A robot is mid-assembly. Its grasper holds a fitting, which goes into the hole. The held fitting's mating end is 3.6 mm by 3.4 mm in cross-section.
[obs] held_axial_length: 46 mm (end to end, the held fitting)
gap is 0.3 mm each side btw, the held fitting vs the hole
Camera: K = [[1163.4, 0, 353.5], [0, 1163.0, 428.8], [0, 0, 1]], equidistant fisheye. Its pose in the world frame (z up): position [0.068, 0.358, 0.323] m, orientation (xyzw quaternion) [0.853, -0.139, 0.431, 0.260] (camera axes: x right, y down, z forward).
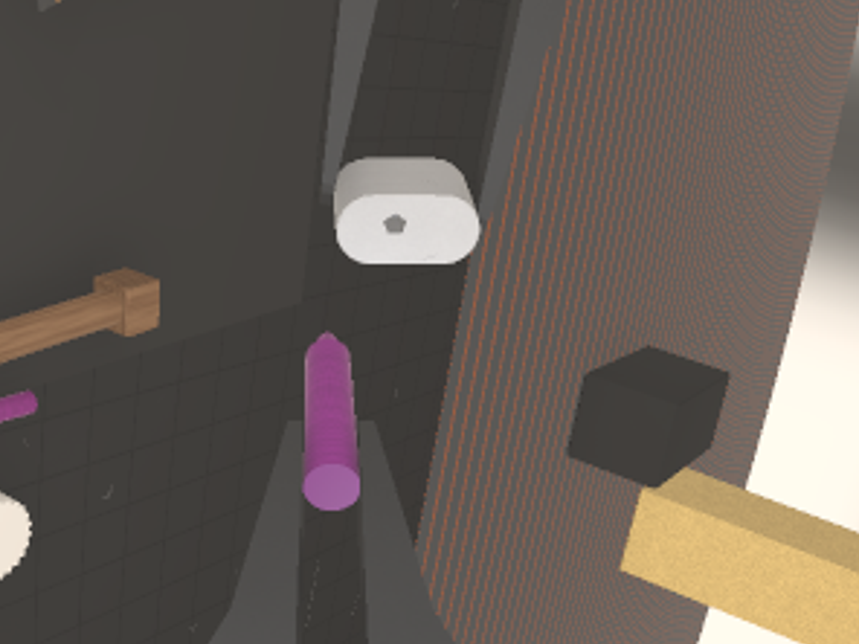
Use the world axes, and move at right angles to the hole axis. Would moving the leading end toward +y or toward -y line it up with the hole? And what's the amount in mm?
19.9 mm +y

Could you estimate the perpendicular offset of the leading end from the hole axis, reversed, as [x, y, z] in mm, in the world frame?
[8.1, 19.9, 10.0]

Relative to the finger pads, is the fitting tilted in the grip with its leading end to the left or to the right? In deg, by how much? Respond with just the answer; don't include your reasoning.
1 degree left

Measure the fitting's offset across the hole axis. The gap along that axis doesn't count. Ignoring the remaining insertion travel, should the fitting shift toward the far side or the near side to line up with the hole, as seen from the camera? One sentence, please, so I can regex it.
It should shift toward the near side.

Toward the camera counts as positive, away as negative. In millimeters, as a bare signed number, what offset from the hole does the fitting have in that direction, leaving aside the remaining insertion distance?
-18.6

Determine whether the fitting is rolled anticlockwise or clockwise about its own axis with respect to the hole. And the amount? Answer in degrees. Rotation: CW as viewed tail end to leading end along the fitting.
Hard to tell from this view: somewhere between 22 degrees clockwise and 16 degrees anticlockwise. I'd look again from closer, or from another side.
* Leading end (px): (326, 336)
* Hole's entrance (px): (395, 224)
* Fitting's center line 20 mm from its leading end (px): (328, 395)
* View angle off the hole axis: 25 degrees
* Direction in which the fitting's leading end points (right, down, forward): [-0.04, -0.57, 0.82]
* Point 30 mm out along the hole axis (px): (410, 302)
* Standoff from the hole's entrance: 4.8 mm
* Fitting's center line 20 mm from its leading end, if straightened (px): (330, 394)
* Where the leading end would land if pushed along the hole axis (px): (326, 323)
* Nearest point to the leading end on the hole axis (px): (397, 235)
